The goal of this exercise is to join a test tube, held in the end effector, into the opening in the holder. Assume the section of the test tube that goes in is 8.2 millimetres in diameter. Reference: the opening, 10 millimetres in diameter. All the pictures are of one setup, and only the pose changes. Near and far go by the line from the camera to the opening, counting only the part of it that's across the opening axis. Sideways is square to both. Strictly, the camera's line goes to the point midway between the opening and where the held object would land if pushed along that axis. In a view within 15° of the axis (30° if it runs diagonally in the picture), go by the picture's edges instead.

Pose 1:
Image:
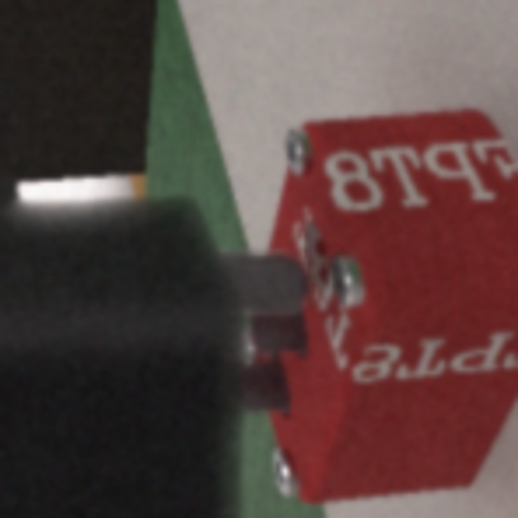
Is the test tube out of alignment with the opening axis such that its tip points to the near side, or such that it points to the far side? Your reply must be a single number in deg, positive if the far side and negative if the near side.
6
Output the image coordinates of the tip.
(311, 282)

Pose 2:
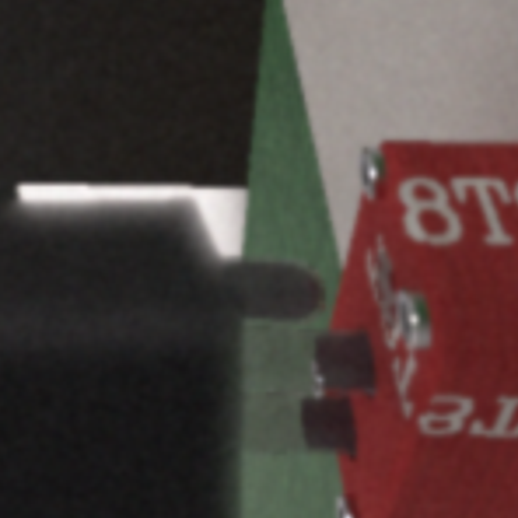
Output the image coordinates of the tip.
(324, 293)
